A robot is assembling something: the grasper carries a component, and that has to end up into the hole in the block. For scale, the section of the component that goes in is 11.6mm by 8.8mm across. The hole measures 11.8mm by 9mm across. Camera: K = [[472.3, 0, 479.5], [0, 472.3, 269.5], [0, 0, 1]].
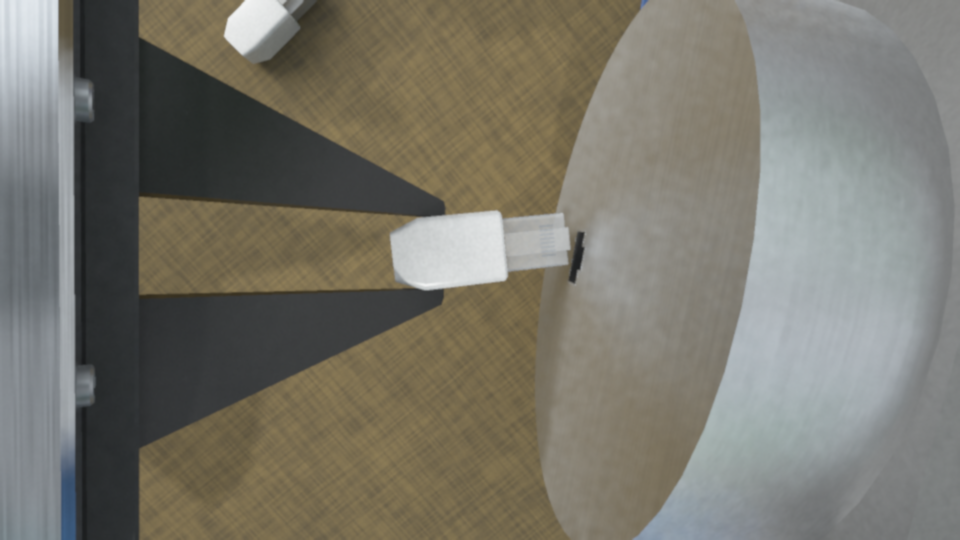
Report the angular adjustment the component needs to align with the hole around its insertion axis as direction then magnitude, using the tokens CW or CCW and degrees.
CW 4
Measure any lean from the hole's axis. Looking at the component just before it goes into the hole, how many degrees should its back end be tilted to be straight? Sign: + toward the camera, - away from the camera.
-9°
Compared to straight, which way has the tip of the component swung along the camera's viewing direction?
Away from the camera
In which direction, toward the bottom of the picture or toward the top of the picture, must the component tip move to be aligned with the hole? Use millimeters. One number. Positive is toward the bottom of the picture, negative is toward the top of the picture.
4
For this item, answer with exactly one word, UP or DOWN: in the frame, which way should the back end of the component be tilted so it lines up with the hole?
UP
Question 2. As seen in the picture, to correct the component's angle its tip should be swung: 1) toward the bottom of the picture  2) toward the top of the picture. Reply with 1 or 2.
1
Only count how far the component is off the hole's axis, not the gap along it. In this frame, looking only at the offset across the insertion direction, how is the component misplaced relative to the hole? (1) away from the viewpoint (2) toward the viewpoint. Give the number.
1
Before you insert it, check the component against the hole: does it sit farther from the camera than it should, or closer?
Farther
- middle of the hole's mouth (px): [576, 257]
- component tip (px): [561, 239]
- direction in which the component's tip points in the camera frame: [0.98, -0.11, 0.18]
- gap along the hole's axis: 4 mm
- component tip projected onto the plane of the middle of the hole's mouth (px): [577, 241]
